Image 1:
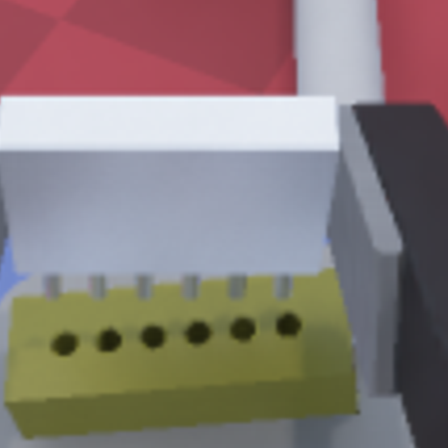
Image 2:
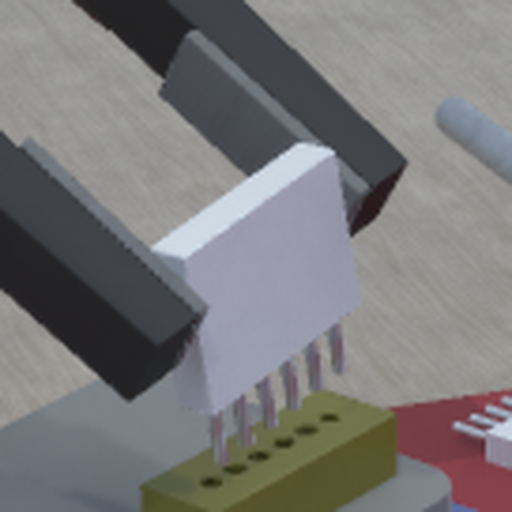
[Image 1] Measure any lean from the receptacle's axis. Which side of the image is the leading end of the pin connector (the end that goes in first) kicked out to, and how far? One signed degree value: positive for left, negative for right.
8°
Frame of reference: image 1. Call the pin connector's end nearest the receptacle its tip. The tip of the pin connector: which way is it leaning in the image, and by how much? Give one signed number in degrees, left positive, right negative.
8°
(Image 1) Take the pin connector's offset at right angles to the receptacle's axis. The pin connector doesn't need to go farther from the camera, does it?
No, it doesn't.
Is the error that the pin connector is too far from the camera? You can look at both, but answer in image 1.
Yes
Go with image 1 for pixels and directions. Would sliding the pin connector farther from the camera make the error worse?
Yes
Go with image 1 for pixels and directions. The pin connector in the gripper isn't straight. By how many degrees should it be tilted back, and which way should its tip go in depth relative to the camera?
6°, tip toward the camera
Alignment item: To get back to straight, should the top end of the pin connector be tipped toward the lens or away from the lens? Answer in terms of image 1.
The top end should be tipped 6° away from the lens.
